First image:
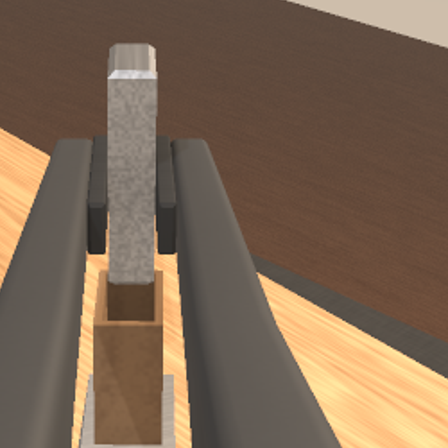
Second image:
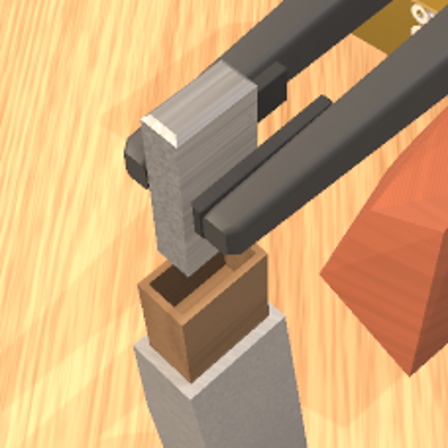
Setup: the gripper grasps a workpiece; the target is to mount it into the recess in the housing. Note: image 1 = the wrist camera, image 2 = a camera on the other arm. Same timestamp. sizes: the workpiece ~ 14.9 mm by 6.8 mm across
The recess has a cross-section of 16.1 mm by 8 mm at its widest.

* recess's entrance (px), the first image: (129, 296)
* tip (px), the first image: (131, 263)
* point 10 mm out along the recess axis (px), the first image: (129, 238)
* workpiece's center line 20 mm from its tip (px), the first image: (131, 142)
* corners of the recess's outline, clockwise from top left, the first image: (106, 273), (155, 273), (154, 321), (101, 320)
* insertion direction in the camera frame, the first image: [0.00, 0.94, 0.34]
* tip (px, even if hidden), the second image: (208, 238)
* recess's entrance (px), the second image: (203, 268)
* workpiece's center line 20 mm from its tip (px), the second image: (203, 159)
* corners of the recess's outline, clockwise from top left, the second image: (148, 284), (222, 223), (256, 253), (182, 315)
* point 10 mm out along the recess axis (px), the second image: (199, 234)
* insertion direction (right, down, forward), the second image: [-0.04, 0.52, 0.85]
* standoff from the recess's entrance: 7 mm
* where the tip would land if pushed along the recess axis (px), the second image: (210, 260)
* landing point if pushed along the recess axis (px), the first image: (131, 301)

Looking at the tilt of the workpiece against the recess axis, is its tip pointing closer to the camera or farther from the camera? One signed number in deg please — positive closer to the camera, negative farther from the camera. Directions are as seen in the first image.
-2

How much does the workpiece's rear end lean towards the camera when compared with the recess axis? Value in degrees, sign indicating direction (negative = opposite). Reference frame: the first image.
2

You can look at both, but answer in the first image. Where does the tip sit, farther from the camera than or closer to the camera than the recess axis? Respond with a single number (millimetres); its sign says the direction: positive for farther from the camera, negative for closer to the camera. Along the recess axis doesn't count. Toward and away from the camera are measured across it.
-2

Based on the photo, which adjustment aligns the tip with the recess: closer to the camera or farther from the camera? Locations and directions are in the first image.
farther

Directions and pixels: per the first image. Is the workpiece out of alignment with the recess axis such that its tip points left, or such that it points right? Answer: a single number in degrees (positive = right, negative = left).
0

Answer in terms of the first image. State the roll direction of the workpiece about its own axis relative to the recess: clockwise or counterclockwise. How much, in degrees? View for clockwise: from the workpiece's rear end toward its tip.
1° counterclockwise
